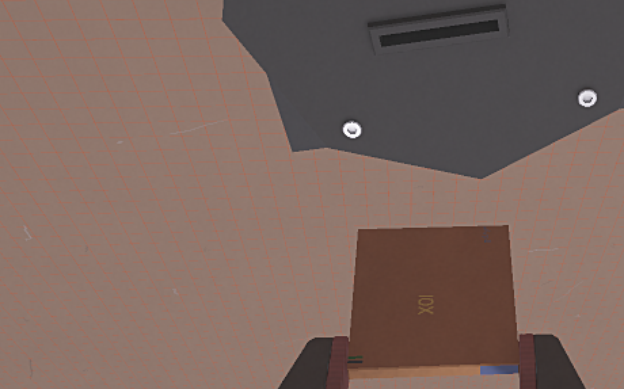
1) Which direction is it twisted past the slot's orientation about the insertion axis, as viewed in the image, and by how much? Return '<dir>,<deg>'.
clockwise,8
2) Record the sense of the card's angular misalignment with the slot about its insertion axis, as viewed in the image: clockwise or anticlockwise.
clockwise
